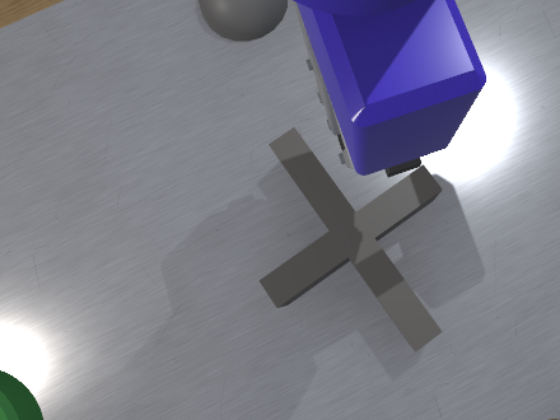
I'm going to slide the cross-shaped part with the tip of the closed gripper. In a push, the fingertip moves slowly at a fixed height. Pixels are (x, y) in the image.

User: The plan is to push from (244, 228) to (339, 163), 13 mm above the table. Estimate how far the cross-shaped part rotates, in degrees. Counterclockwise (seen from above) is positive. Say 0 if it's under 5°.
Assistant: -34
